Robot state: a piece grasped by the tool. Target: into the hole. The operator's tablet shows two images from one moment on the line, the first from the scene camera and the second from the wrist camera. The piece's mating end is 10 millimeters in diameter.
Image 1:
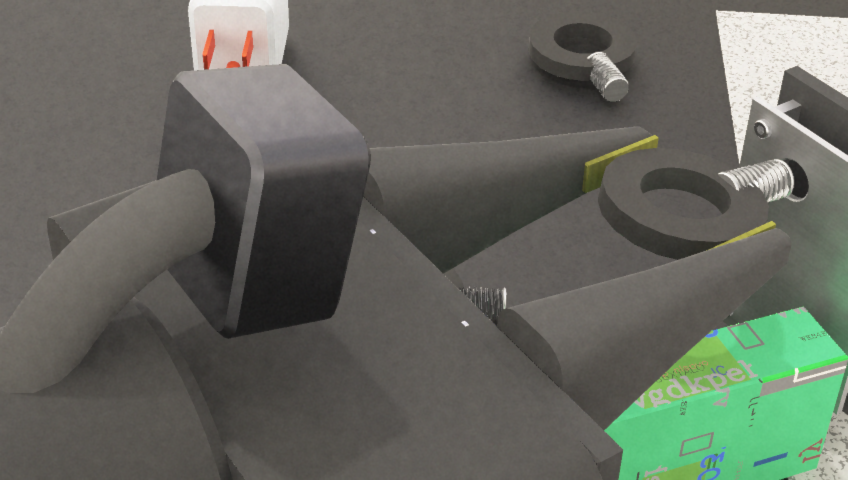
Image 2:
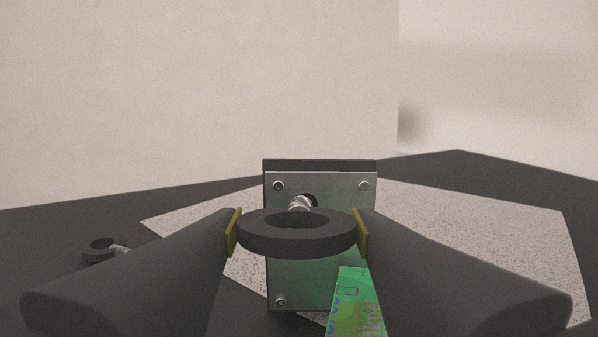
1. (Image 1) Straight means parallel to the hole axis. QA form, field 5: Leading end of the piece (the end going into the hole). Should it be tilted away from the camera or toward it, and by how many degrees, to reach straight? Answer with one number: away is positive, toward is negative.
-3°
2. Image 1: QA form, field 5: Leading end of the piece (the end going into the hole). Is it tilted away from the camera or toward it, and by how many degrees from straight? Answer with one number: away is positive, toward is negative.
3°
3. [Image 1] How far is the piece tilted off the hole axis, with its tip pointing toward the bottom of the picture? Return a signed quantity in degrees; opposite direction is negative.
7
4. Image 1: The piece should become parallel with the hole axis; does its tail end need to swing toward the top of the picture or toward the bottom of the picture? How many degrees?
Down, 7 degrees
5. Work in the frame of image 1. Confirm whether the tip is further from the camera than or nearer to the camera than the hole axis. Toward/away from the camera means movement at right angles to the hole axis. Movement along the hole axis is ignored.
Further
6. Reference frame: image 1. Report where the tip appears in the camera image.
(780, 178)
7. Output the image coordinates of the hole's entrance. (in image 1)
(791, 180)
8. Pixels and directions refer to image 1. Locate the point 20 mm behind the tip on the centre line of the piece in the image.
(717, 194)
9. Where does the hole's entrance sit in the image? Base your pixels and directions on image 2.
(305, 205)
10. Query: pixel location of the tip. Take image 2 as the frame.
(301, 206)
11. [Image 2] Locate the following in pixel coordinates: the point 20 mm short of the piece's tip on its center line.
(298, 219)
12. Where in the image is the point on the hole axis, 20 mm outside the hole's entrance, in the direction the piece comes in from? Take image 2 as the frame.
(306, 224)
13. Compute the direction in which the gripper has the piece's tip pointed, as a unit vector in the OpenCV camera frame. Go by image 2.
[0.05, -0.12, 0.99]
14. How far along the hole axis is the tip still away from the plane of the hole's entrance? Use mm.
2.0 mm
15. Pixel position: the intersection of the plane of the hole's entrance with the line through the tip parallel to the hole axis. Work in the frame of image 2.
(301, 205)
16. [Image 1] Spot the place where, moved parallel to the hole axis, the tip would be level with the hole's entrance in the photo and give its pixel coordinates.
(786, 176)
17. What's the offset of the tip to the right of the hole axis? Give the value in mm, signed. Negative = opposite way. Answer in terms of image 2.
-1.8
